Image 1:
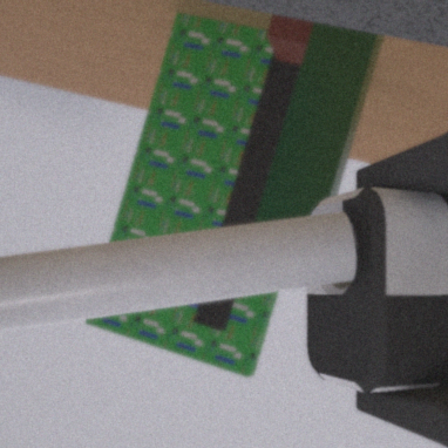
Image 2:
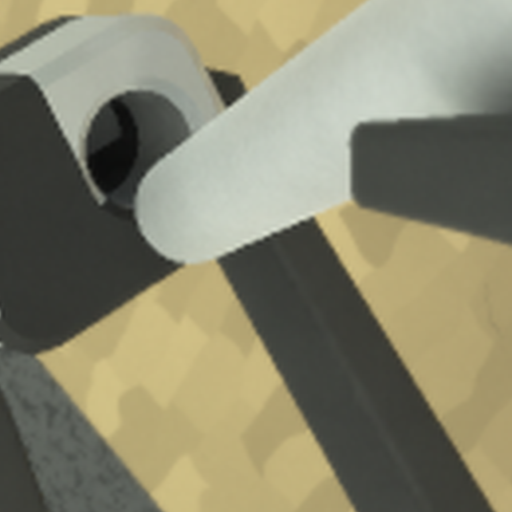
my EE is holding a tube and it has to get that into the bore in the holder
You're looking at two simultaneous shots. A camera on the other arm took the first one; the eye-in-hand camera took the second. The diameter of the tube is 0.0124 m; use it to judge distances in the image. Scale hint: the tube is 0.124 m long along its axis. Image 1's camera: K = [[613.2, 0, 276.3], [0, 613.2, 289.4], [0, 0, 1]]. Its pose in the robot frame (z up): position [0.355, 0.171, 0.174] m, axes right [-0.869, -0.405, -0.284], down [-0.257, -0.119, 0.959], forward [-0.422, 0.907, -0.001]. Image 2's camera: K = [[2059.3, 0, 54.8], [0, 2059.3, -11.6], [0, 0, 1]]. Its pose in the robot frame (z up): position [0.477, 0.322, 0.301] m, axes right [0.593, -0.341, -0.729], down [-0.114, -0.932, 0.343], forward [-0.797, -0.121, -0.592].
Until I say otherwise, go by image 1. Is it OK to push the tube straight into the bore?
No. Swing the tube's tail end 9° up in the image and 17° towards the camera, pivoting on its tip. Shift the tube 2 mm down in the image and 8 mm away from the camera. Then guide it straight in.
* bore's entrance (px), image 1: (334,254)
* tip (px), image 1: (346,246)
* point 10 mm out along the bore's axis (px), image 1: (287,253)
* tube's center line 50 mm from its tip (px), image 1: (58,286)
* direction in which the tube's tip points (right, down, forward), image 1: [0.98, -0.14, 0.12]
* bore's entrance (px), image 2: (144,149)
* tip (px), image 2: (190,207)
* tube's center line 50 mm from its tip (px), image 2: (294,146)
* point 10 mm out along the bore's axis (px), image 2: (184,154)
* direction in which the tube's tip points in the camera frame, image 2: [-0.12, 0.21, 0.97]
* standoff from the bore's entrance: 2 mm
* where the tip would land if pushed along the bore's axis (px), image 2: (182,206)
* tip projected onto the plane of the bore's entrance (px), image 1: (356,246)

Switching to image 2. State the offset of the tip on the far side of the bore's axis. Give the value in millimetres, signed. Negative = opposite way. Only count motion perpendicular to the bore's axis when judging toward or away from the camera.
6

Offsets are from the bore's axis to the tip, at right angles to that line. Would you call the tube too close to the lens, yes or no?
No

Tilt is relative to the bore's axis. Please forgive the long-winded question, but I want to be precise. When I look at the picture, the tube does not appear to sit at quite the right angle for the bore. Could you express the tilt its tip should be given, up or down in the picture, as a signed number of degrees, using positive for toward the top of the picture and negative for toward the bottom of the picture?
+8°

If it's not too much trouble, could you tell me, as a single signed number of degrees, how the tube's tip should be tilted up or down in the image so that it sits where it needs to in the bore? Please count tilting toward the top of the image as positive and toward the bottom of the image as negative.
+8°
